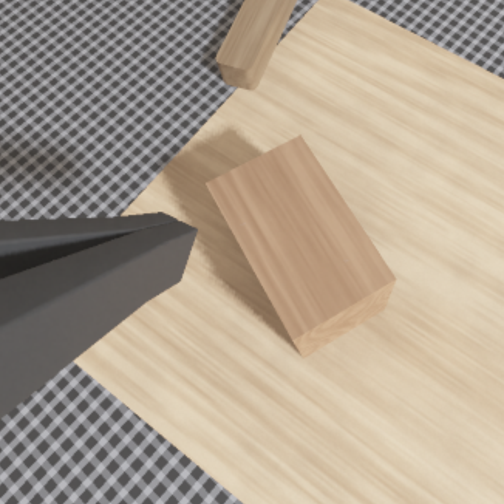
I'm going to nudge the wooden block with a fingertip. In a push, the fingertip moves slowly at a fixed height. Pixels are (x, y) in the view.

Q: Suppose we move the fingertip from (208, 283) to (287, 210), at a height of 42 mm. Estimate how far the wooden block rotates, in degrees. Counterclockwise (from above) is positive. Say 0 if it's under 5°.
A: -38
